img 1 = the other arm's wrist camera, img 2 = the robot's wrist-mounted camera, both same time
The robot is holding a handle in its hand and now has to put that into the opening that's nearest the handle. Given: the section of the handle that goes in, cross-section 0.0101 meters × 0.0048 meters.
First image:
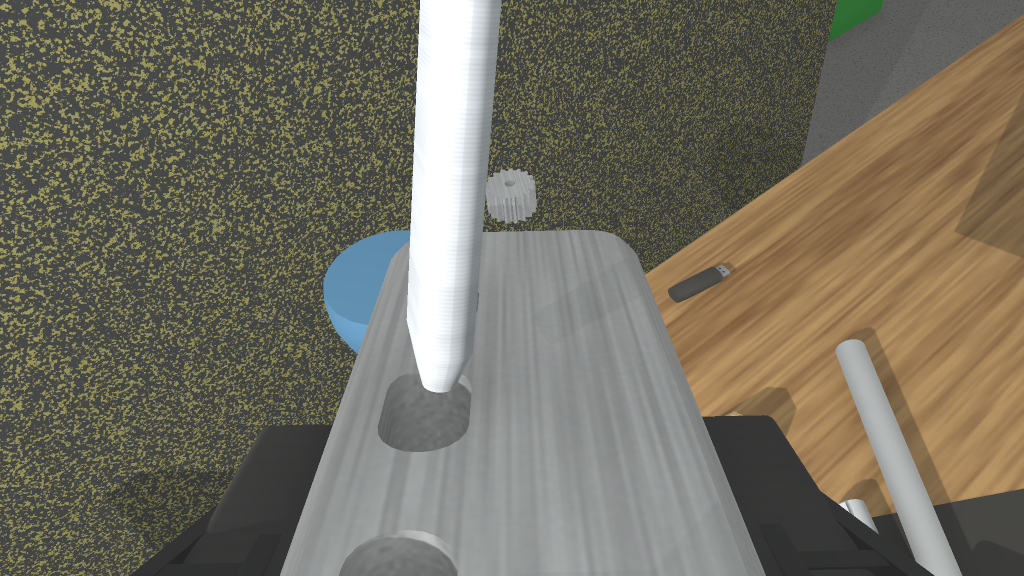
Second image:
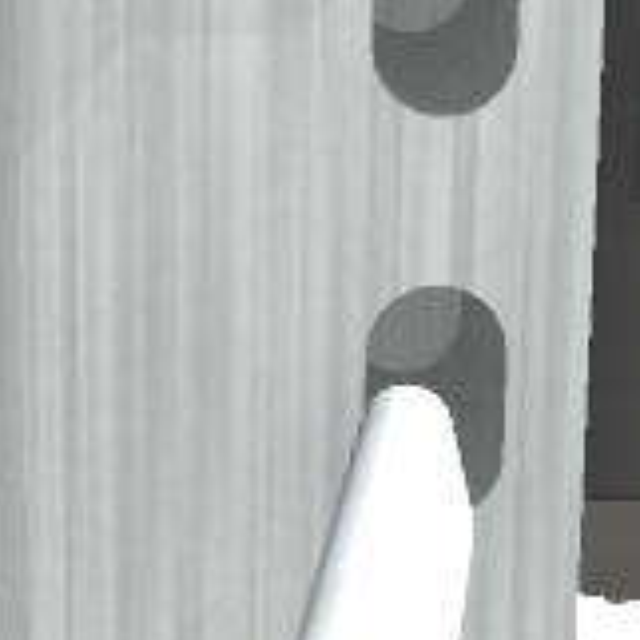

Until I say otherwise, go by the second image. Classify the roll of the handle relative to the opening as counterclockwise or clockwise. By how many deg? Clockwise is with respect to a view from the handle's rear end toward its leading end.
counterclockwise, 13.9 degrees
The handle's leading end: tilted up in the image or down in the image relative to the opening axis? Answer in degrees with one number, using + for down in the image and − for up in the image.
-1.0
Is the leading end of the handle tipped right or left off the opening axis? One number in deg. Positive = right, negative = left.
6.5
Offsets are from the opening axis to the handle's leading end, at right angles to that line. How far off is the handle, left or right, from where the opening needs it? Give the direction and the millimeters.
0.7 mm left
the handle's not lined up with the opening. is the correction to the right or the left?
to the right
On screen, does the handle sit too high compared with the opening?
No
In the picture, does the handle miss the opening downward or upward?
It misses downward in the picture.
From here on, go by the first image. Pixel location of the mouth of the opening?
[426, 406]
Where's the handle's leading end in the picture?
[436, 374]
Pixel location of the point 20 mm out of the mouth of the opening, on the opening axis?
[408, 180]
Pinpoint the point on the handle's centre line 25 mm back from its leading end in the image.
[453, 83]
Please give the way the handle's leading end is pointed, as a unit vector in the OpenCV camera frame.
[-0.09, 0.91, 0.40]
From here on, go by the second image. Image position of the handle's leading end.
[421, 458]
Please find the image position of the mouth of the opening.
[434, 404]
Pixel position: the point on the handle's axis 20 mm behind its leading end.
[396, 574]
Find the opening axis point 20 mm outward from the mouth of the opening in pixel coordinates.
[459, 506]
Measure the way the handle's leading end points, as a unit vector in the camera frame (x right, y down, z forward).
[0.11, -0.35, 0.93]
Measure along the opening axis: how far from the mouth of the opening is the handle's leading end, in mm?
1.7 mm
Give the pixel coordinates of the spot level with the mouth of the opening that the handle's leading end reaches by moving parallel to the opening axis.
[419, 450]
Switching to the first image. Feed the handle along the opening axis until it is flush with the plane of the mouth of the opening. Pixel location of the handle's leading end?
[437, 390]
